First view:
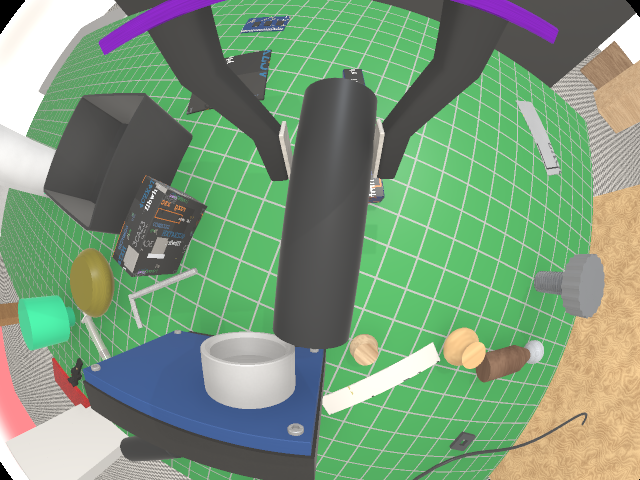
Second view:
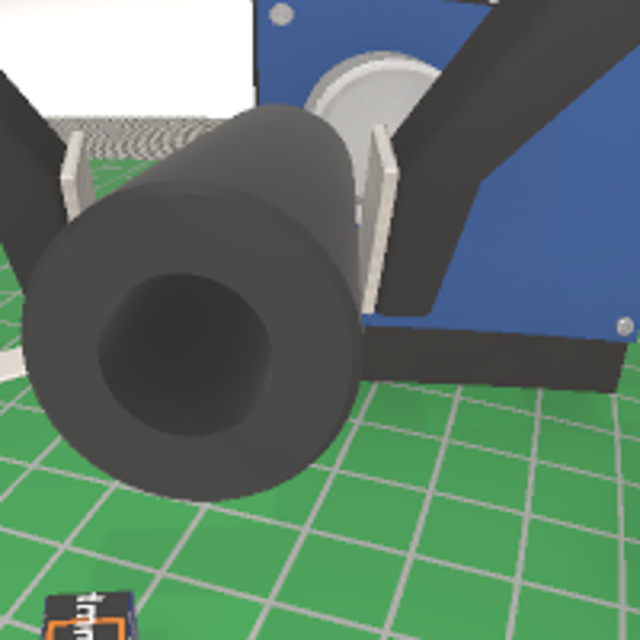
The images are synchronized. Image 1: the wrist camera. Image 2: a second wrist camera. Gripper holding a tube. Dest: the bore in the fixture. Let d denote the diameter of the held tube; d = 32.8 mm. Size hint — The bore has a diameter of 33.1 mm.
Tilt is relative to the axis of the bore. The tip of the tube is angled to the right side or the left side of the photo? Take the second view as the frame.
It is angled to the right side.
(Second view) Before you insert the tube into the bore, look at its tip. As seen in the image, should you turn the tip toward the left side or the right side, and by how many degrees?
The left side, 6 degrees
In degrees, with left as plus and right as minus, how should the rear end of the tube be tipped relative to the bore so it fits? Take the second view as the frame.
-6°
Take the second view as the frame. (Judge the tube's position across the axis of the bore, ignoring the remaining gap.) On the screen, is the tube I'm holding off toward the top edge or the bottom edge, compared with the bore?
bottom
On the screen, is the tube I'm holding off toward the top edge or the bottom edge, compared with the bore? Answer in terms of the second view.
bottom
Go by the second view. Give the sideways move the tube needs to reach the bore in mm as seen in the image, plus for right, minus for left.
+26.4 mm
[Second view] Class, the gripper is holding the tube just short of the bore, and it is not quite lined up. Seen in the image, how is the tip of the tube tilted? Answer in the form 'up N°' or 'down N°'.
down 5°
